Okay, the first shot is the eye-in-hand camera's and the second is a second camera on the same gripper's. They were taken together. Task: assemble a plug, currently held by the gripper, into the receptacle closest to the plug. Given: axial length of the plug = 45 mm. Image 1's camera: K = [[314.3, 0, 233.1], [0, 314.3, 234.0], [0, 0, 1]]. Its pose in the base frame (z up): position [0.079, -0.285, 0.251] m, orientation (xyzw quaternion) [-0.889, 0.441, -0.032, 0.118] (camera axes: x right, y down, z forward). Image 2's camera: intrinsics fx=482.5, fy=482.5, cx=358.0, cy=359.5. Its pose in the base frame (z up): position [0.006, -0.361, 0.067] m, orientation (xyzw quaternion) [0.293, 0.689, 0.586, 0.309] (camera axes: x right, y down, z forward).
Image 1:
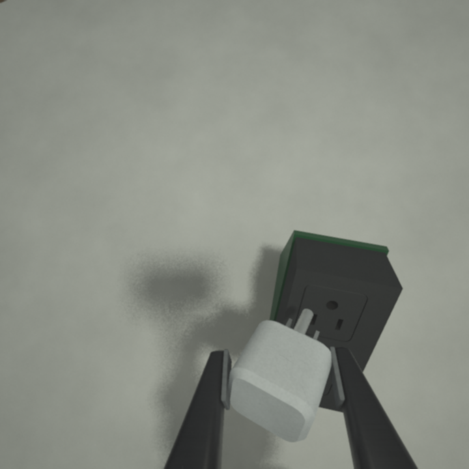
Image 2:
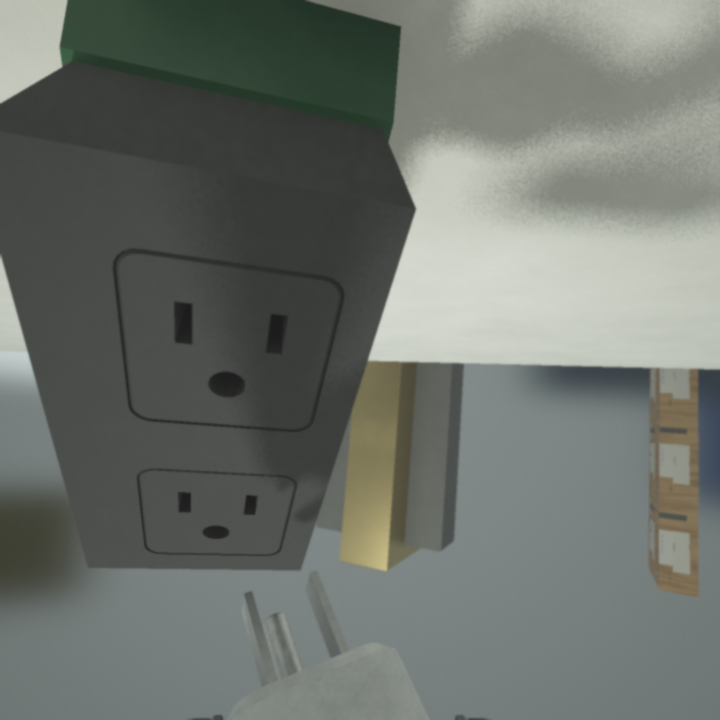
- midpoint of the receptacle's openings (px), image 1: (328, 314)
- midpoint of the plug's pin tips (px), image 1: (305, 321)
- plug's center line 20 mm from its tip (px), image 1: (289, 355)
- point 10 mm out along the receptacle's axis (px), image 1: (331, 329)
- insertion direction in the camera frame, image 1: [0.16, -0.47, 0.87]
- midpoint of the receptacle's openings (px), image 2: (217, 517)
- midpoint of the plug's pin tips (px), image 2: (276, 603)
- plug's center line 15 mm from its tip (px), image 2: (302, 683)
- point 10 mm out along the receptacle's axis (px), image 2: (210, 565)
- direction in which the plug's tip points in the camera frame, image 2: [-0.42, -0.59, 0.69]
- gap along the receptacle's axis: 15 mm
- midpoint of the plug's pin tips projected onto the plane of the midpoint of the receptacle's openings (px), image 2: (279, 533)
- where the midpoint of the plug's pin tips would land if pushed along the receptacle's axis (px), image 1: (304, 300)

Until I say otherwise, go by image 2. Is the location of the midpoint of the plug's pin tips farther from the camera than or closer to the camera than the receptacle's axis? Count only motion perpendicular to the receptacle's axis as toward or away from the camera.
farther

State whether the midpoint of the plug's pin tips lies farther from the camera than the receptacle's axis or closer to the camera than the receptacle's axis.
farther

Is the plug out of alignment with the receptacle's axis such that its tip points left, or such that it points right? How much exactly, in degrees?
19 deg left

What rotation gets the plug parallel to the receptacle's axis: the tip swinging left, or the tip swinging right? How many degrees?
19 deg right

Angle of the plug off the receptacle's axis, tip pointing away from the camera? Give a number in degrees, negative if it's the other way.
5

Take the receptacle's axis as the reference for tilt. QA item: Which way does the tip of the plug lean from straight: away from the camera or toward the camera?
The tip leans 5° away from the camera.
